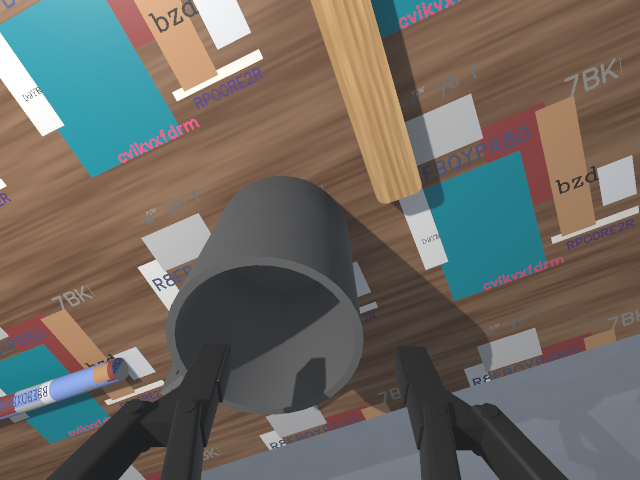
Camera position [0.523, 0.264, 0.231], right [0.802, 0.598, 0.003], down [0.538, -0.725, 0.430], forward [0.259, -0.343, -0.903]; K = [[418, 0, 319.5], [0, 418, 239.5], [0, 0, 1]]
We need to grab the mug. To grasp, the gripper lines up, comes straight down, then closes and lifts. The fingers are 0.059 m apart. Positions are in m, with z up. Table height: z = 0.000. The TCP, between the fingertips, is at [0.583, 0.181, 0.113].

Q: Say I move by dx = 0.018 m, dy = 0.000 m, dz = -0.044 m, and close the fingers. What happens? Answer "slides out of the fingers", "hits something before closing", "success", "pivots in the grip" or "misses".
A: success
